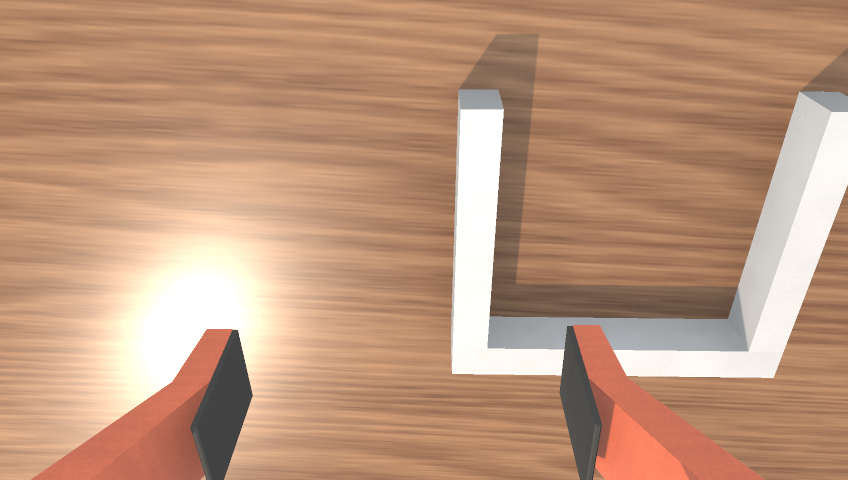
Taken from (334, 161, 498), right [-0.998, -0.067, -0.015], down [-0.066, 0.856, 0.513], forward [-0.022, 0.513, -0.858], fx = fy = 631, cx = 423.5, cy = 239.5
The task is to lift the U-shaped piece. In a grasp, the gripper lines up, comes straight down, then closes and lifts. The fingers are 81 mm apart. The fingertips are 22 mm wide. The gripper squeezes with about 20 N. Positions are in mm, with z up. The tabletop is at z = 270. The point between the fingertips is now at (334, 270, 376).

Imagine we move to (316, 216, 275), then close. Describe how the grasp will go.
The fingers miss it, and close on air.

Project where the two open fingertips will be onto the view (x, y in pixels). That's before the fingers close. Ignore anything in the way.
(359, 54) and (591, 49)
